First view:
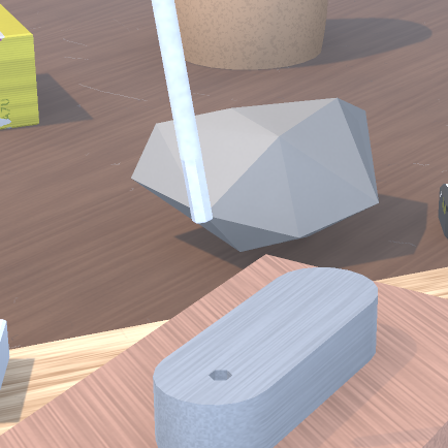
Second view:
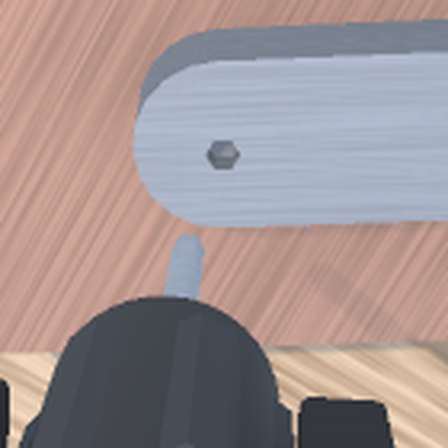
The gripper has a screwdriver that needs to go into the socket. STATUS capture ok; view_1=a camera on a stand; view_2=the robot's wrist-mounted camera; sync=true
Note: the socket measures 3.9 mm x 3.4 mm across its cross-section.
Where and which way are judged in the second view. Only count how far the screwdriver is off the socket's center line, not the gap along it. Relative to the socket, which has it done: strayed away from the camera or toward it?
toward
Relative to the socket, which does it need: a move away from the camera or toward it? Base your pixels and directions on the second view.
away
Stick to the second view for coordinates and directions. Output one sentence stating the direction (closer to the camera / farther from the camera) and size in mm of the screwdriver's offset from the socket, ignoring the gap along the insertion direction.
The screwdriver is 0.6 mm closer to the camera.
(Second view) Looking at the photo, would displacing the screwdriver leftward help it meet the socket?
No
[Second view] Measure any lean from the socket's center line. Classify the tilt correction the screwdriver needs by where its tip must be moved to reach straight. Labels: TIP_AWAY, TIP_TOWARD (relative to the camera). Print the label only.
TIP_TOWARD
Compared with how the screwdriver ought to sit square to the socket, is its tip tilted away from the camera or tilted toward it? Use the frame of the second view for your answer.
Away from the camera
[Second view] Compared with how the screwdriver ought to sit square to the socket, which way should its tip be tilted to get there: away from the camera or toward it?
Toward it
